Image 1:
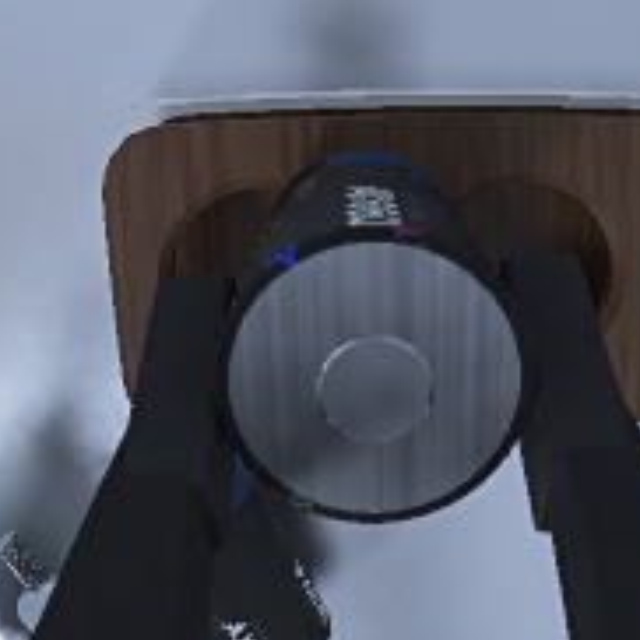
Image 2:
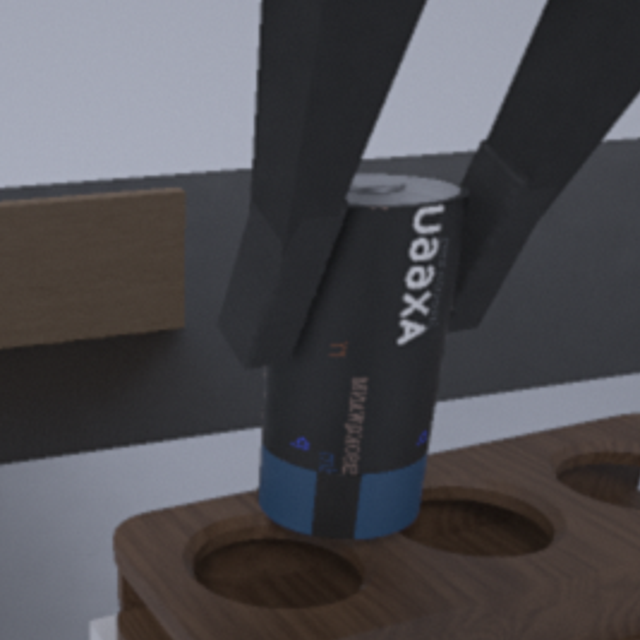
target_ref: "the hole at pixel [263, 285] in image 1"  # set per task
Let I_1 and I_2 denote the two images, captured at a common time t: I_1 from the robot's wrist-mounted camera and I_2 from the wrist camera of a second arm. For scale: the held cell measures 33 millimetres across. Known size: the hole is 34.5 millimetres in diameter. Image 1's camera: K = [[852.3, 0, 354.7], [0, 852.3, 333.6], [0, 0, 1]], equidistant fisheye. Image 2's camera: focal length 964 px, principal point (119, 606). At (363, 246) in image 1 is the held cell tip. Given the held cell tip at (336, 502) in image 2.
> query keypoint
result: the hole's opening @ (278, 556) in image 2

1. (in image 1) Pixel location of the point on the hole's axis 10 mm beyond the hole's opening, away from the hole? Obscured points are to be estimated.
(257, 301)
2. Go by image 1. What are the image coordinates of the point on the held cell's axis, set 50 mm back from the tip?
(371, 348)
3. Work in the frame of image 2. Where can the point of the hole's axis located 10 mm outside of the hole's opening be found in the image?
(281, 512)
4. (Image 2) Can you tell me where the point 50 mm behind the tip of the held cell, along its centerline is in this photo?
(364, 253)
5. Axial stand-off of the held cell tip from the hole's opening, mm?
5 mm
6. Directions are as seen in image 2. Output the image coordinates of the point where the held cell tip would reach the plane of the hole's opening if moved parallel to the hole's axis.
(334, 523)
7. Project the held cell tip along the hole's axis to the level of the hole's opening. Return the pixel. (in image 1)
(362, 240)
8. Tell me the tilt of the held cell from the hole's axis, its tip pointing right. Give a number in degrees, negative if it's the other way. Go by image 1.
0
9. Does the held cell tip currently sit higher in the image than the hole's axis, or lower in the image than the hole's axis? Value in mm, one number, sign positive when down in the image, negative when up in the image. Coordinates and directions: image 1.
-8
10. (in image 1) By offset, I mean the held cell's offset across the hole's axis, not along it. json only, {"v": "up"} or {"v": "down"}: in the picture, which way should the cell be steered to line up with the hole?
{"v": "down"}
